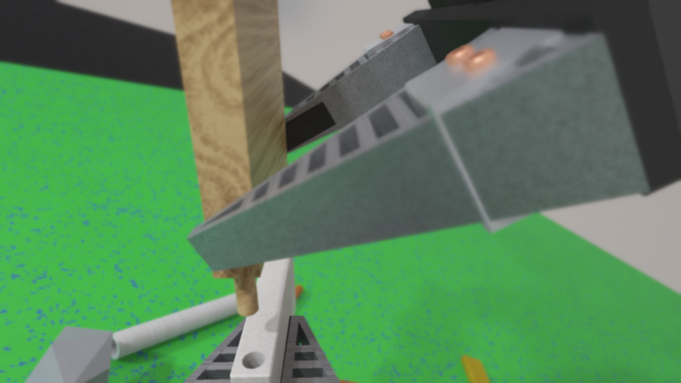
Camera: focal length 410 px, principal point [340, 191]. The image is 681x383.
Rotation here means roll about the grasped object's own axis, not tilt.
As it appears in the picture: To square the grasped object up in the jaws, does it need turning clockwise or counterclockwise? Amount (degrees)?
0.0°
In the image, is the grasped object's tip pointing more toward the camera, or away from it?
away
